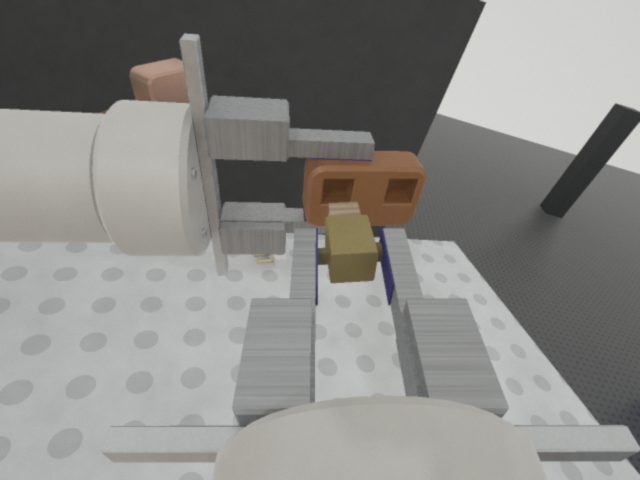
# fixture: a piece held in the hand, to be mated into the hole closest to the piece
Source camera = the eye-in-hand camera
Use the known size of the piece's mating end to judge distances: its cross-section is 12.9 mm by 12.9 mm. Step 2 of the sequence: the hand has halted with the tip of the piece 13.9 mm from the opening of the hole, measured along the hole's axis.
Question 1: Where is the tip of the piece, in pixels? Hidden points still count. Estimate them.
(342, 213)

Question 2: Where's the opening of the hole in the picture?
(337, 192)

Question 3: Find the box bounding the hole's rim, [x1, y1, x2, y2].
[321, 179, 355, 205]

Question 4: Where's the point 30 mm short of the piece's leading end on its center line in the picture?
(352, 261)

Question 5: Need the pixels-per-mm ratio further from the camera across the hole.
1.7

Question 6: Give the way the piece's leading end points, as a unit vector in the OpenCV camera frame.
[-0.08, -0.68, 0.73]

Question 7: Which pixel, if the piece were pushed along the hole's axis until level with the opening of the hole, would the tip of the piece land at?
(337, 195)

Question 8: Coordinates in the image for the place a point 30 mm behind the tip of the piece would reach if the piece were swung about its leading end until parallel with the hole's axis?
(355, 260)

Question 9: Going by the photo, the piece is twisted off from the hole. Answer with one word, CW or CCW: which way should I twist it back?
CW

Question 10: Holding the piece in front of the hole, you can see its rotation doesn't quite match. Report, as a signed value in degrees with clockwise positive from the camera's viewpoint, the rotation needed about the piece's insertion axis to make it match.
+5 degrees

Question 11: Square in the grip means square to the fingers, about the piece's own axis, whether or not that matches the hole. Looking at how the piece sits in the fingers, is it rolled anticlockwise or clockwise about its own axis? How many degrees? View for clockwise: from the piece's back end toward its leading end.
0°

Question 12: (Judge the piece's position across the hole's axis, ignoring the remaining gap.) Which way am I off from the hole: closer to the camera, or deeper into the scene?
Deeper into the scene.

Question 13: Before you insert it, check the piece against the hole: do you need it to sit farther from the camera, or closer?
Closer

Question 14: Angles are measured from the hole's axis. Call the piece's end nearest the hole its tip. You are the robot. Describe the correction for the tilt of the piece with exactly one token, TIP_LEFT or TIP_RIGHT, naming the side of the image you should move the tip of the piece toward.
TIP_LEFT

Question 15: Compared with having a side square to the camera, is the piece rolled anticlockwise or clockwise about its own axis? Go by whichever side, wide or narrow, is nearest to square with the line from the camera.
clockwise
